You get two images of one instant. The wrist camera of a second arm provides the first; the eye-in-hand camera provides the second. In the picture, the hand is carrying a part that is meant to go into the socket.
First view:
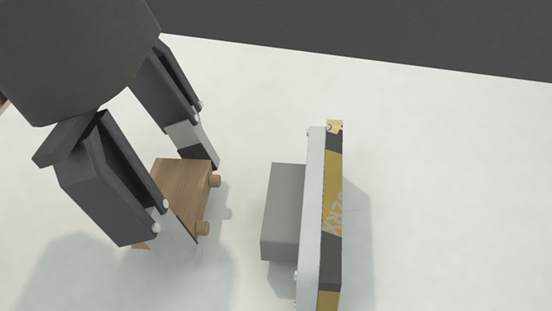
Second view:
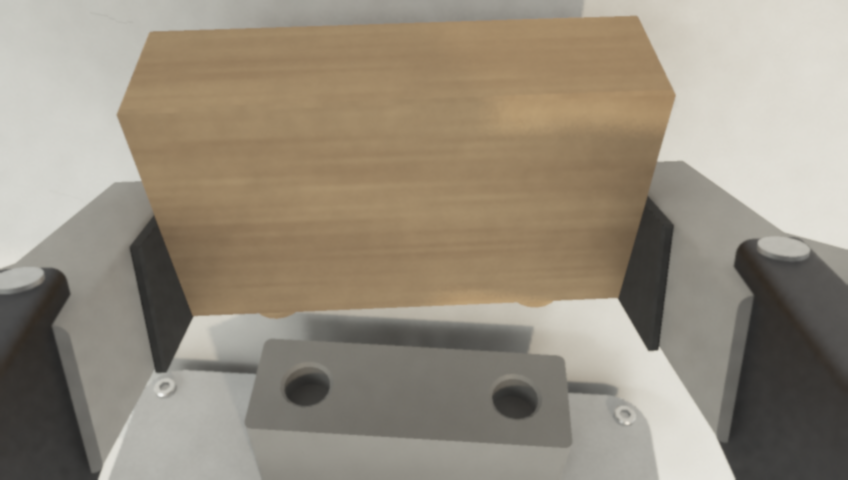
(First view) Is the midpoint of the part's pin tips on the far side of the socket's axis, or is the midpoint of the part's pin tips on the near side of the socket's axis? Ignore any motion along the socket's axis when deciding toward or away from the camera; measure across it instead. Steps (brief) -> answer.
The first view: leading end at [214, 203], socket at [266, 208]
The second view: leading end at [406, 294], socket at [410, 390]
Let g be the gap along the axis, d the offset away from the first view's camera, and s the offset downward in the first view
s ≈ -0.8 mm
In the first view it looks 30.4 mm out along the axis: 1.0 g - 0.1 d = 30.4
In the second view it looks 14.3 mm out along the axis: 0.53 g + 0.63 d + 0.56 s = 14.3
Solving: g = 30.2 mm, d = -2.0 mm
So: Near side
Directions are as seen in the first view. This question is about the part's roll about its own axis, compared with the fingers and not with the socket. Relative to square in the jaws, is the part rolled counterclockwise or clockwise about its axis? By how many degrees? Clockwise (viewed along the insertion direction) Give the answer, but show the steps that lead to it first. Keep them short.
Across its leading end, its midline runs from [207, 234] to [221, 176]
Square in the fingers, that would run from [207, 234] to [221, 176]
So it's rolled about 0°
So: 0°
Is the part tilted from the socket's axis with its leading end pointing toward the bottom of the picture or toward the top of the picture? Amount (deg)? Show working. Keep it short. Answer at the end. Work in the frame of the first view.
Leading end at [214, 203]
20 mm back along its center line: [180, 202]
If it were straight, that would be at [180, 201]
The difference has a component of 0.8 px toward the bottom of the picture
At about 1.73 px/mm, that's 0.8 / 1.73 = 0.5 mm
Its rear end leans asin(0.5 / 20) = 1° that way, so its leading end points toward the top of the picture
So: Up, 1°
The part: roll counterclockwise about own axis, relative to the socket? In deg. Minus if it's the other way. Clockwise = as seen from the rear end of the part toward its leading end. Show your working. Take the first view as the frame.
Across its leading end, its midline runs from [207, 234] to [221, 176]
Matched to the socket, that would run from [207, 236] to [220, 174]
So it's rolled about 6° counterclockwise
So: 6
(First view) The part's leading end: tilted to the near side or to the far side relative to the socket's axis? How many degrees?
Far side, 1°
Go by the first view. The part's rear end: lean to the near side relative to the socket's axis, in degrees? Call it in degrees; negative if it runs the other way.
1
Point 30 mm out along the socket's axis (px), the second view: [412, 285]
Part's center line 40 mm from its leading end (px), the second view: [397, 70]
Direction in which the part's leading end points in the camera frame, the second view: [0.01, 0.69, 0.72]
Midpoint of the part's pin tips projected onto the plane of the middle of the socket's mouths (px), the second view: [405, 400]
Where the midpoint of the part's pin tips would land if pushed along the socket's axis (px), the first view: [266, 207]
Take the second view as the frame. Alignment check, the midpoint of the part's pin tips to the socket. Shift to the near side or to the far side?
Far side
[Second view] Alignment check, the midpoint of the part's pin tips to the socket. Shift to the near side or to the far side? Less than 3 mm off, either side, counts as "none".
none
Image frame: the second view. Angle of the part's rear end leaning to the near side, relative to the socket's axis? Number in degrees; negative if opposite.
0
